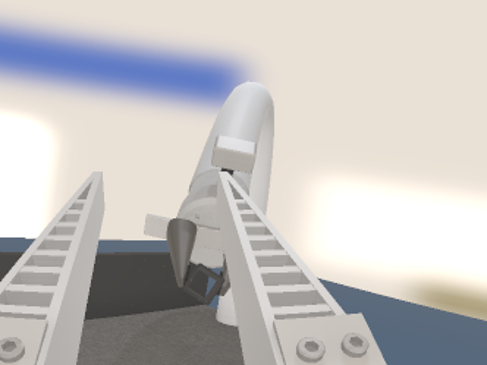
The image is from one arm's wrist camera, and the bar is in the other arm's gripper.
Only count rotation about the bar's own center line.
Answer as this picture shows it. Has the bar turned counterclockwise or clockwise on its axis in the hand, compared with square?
clockwise
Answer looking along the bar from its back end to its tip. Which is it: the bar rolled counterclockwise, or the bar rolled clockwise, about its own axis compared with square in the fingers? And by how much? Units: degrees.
counterclockwise, 22 degrees
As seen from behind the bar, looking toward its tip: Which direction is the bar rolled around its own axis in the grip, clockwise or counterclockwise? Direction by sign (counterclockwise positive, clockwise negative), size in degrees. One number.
22
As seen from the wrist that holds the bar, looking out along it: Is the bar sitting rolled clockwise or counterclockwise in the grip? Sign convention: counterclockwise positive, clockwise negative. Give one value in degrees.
22
